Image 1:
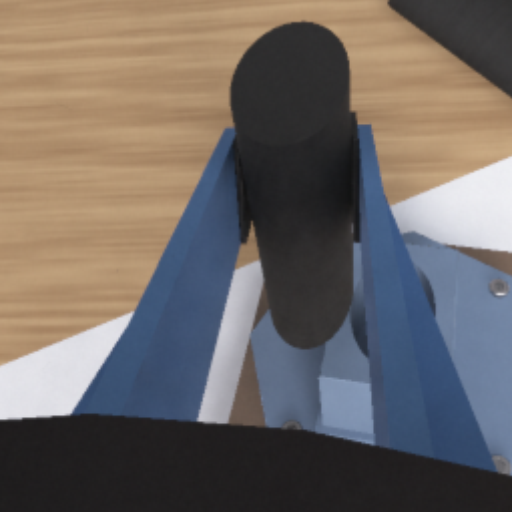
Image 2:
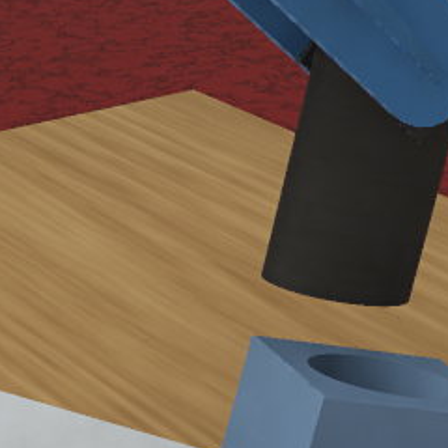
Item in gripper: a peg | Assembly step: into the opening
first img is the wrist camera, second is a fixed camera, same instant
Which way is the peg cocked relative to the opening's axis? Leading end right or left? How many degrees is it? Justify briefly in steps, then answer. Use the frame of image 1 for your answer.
Leading end at [311, 290]
50 mm back along its center line: [299, 170]
If it were straight, that would be at [300, 165]
The difference has a component of 0.9 px left
At about 4.66 px/mm, that's 0.9 / 4.66 = 0.2 mm
Its back end leans asin(0.2 / 50) = 0° that way
Final answer: 0 degrees
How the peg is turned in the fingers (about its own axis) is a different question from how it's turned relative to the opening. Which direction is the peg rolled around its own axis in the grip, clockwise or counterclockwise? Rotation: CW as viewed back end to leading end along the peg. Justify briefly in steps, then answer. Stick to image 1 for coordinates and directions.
Across its leading end, its midline runs from [271, 285] to [352, 295]
Square in the fingers, that would run from [270, 290] to [352, 289]
So it's rolled about 9° clockwise
Final answer: Clockwise
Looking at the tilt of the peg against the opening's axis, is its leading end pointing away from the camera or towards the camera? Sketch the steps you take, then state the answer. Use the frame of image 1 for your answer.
Leading end at [311, 290]
50 mm back along its center line: [299, 170]
If it were straight, that would be at [300, 165]
The difference has a component of 5.1 px towards the camera
At about 3.52 px/mm, that's 5.1 / 3.52 = 1.4 mm
Its back end leans asin(1.4 / 50) = 2° that way, so its leading end points away from the camera
Final answer: Away
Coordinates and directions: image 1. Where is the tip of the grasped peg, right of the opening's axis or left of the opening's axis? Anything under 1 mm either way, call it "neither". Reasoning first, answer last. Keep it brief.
Leading end at [311, 290], opening at [392, 309]
Gap along the axis ≈ 10.9 mm
Pushed straight in, it lands at [313, 311]
Its miss has a component of 79.4 px left
Scale that way ≈ 3.66 px/mm
Offset = 79.4 / 3.66 = 21.7 mm
Final answer: Left
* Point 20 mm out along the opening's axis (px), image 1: [395, 268]
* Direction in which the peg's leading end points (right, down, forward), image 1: [0.08, 0.67, 0.74]
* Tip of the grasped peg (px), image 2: [336, 287]
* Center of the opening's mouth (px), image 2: [385, 376]
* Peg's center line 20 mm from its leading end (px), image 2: [359, 194]
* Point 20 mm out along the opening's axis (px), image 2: [413, 282]
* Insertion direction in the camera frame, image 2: [-0.26, 0.92, 0.29]
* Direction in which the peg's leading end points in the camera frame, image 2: [-0.24, 0.92, 0.30]
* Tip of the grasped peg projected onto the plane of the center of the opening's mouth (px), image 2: [322, 336]
